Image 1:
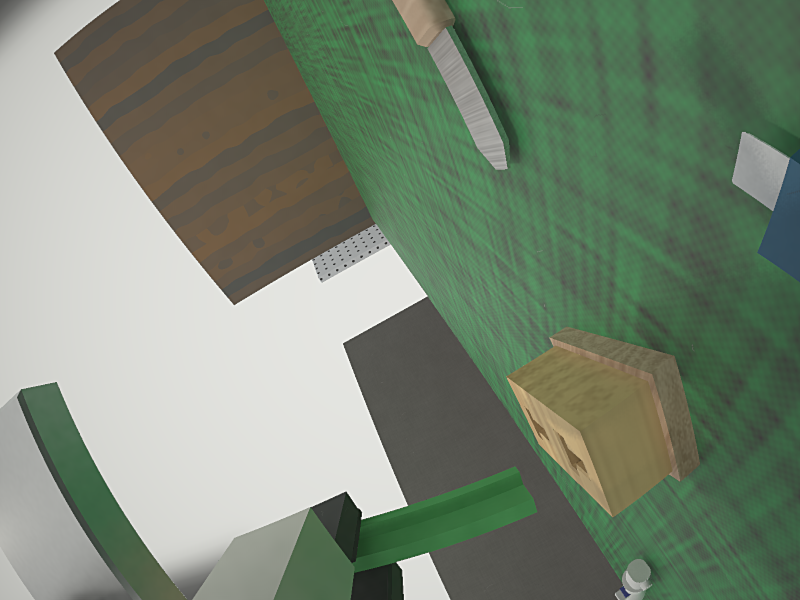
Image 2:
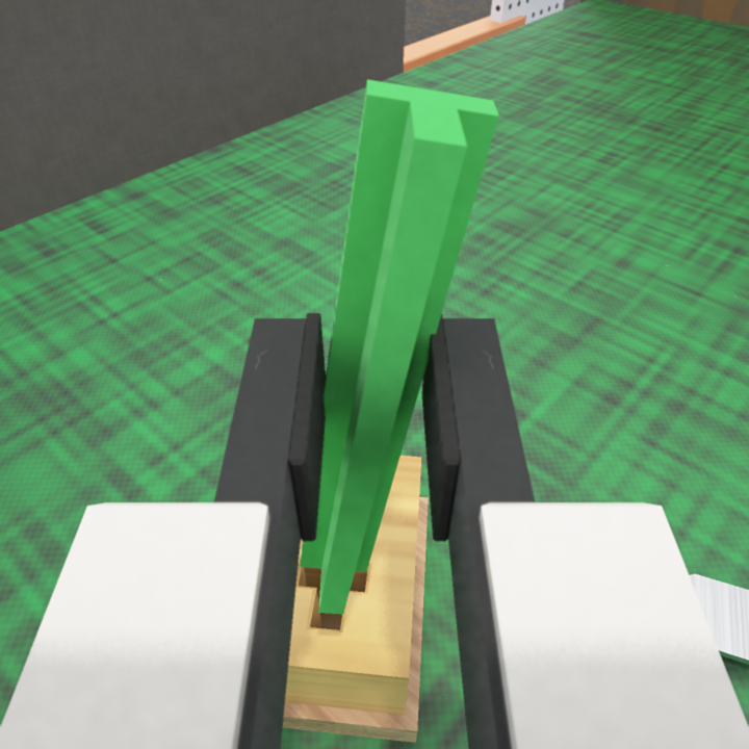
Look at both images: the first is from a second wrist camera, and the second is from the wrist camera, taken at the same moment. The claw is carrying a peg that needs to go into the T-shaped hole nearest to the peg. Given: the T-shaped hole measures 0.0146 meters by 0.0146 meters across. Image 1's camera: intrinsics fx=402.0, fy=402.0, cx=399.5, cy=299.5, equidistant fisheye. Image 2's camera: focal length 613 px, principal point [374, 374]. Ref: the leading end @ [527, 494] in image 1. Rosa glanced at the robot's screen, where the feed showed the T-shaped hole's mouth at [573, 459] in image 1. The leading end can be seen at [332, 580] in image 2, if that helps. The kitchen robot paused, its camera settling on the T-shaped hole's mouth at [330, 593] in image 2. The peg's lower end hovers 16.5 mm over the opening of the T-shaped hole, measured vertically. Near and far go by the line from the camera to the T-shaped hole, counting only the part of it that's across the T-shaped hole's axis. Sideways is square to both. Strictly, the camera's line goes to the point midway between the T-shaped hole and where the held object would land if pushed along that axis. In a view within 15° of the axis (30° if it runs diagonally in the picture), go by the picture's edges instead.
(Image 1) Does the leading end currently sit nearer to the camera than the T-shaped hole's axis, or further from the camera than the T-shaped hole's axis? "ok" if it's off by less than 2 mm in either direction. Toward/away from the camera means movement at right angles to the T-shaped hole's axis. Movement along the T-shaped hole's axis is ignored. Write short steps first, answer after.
Image 1: leading end at [527, 494], T-shaped hole at [573, 459]
Image 2: leading end at [332, 580], T-shaped hole at [330, 593]
Let g be the gap along the axis, d the offset away from image 1's camera, and s the offset downward in image 1
s ≈ 1.6 mm
In image 1 it looks 15.1 mm out along the axis: 0.98 g + 0.2 d = 15.1
In image 2 it looks 2.3 mm out along the axis: 0.44 g + 0.82 d - 0.36 s = 2.3
Solving: g = 16.5 mm, d = -5.3 mm
Final answer: Nearer

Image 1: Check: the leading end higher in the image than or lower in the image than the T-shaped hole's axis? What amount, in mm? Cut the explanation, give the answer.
1.6 mm lower

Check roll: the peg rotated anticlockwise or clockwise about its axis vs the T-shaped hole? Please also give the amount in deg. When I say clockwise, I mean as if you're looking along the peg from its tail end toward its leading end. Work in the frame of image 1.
6 deg anticlockwise

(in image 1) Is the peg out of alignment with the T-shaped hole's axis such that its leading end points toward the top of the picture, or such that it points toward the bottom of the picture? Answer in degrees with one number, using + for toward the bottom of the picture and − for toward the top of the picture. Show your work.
Leading end at [527, 494]
30 mm back along its center line: [420, 534]
If it were straight, that would be at [428, 547]
The difference has a component of 15.3 px toward the top of the picture
At about 3.59 px/mm, that's 15.3 / 3.59 = 4.3 mm
Its tail end leans asin(4.3 / 30) = 8° that way, so its leading end points toward the bottom of the picture
Final answer: 8
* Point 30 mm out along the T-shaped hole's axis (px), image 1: [481, 514]
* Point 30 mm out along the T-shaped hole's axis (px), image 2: [321, 515]
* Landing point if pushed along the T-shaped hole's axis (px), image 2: [336, 619]
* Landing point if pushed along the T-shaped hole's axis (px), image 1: [579, 461]
